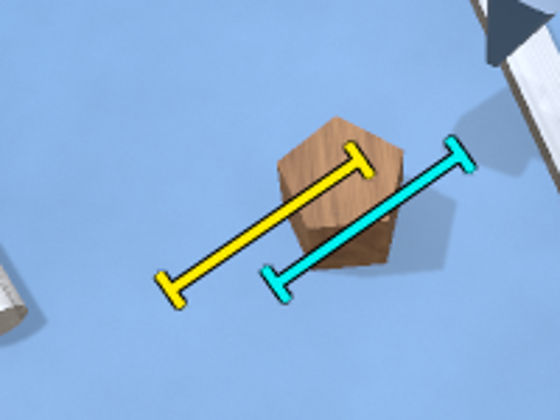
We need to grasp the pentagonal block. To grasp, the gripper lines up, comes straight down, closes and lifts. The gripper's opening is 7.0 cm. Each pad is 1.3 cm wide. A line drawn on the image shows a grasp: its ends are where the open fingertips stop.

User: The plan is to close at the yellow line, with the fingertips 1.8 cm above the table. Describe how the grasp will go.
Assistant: A finger hits the pentagonal block on the way in.
